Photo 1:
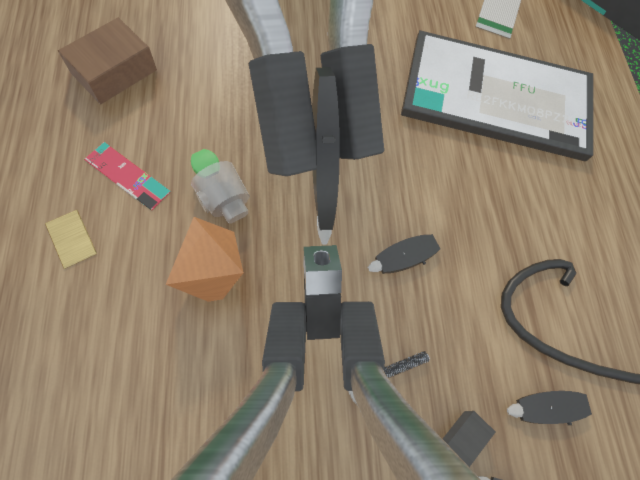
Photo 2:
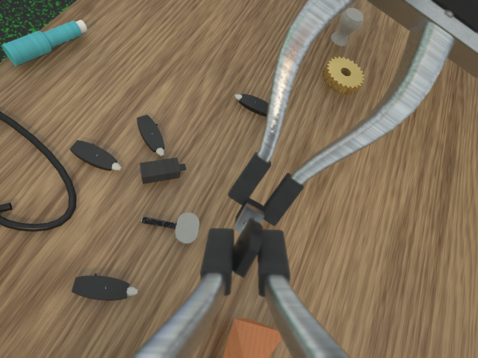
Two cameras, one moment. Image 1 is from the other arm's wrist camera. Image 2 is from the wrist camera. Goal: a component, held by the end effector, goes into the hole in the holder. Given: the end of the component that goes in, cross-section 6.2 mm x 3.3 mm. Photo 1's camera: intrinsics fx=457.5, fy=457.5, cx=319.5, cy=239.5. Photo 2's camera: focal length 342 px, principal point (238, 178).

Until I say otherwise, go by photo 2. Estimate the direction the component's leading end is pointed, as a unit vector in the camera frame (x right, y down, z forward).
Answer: [0.03, -0.14, 0.99]

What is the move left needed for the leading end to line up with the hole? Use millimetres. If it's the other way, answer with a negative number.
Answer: -0.8

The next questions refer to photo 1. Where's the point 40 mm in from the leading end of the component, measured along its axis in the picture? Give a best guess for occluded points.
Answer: (324, 80)

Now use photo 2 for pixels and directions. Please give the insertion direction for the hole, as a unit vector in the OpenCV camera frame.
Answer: [0.03, -0.14, 0.99]

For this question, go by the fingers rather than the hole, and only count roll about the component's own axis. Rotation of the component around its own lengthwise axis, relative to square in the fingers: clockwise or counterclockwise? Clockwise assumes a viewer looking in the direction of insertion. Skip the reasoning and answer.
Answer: clockwise

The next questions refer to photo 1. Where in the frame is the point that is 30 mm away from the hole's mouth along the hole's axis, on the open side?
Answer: (322, 147)

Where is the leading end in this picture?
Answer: (324, 241)

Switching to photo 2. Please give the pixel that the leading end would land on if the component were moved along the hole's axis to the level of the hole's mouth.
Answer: (247, 222)

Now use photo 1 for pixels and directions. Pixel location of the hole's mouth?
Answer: (321, 257)

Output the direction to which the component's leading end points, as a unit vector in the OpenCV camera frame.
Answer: [0.00, 0.86, 0.52]

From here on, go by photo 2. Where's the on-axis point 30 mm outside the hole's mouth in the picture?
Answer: (249, 244)

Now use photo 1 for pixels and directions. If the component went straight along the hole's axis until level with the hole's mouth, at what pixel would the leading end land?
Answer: (324, 256)

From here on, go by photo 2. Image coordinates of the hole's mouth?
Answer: (249, 222)

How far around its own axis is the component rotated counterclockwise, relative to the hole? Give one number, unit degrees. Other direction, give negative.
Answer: 0

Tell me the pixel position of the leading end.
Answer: (247, 225)

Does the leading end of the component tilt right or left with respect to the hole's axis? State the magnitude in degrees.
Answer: 0°
